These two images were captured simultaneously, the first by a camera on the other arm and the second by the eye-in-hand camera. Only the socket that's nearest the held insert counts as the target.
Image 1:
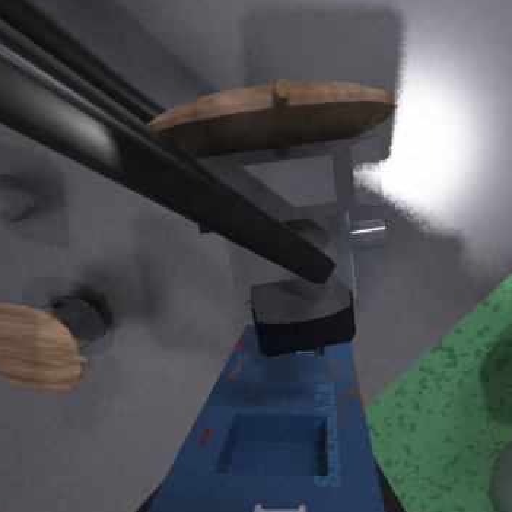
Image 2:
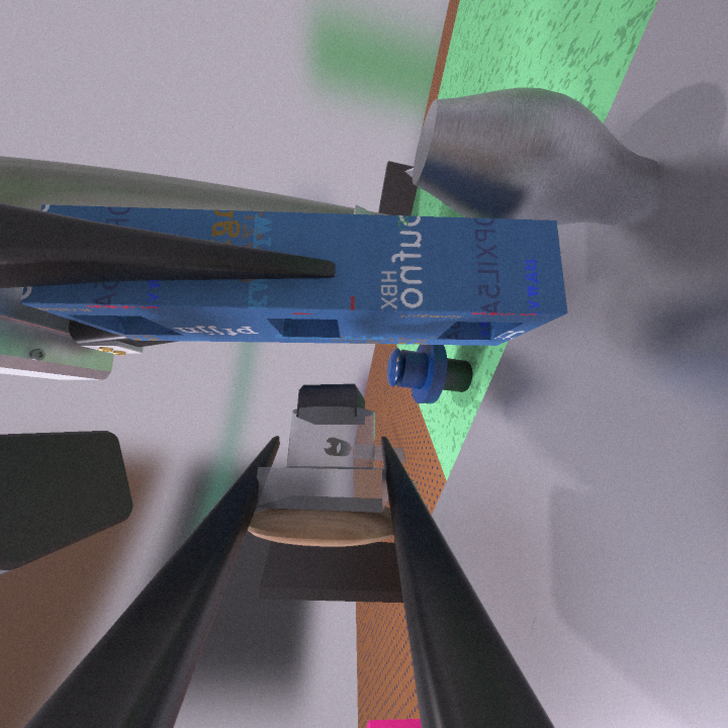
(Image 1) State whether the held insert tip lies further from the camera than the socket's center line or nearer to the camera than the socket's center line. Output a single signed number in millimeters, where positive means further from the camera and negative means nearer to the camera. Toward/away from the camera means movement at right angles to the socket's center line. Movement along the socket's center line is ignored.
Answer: 10.2
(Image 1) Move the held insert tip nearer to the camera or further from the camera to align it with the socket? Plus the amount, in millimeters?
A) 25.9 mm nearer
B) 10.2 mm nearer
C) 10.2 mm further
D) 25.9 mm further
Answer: B
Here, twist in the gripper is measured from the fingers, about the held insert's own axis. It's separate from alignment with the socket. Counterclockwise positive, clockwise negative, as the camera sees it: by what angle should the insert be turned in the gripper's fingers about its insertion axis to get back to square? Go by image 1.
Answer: -10°
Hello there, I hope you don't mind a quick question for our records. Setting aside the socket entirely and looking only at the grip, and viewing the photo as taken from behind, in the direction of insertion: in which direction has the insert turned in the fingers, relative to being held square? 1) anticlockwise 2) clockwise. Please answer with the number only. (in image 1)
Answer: 1
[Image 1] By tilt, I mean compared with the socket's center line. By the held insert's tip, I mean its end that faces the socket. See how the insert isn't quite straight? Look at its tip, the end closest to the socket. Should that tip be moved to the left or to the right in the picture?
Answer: Left
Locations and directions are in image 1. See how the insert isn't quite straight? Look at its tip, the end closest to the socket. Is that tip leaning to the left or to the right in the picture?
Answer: Right
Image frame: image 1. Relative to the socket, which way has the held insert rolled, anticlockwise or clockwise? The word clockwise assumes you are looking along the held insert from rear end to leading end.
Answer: Anticlockwise
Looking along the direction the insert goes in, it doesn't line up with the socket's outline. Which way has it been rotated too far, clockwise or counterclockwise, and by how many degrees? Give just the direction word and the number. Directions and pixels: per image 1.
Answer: counterclockwise 10
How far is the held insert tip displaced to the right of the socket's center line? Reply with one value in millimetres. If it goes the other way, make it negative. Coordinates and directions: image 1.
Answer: 6.3
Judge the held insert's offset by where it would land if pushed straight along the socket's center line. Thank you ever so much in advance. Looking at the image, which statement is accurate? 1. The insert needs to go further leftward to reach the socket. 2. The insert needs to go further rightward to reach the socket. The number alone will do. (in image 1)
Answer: 1
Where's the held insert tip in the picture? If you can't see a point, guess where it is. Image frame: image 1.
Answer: (303, 335)
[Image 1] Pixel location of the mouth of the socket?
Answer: (276, 440)
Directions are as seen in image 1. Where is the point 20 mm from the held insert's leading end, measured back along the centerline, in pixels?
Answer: (290, 251)
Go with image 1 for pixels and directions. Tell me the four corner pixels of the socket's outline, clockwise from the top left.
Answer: (235, 413), (326, 415), (328, 475), (213, 473)
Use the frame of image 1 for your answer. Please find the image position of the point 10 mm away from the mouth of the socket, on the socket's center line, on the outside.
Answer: (276, 403)
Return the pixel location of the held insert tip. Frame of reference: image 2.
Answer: (334, 390)
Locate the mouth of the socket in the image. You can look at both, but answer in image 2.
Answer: (307, 329)
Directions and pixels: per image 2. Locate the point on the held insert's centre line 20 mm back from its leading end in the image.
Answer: (332, 443)
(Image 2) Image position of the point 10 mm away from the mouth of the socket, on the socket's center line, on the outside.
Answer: (306, 354)
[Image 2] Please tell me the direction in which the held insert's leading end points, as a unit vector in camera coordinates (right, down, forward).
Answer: [0.01, -0.94, 0.33]
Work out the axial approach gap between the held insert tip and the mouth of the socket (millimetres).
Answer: 22.9
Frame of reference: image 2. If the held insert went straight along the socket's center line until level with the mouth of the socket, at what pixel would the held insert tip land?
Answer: (336, 333)
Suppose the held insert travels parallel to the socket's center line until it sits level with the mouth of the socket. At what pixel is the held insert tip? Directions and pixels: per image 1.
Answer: (302, 417)
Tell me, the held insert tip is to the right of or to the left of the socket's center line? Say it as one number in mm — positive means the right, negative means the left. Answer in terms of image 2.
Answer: 11.2
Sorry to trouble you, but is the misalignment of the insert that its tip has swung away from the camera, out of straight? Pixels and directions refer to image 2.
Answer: Yes
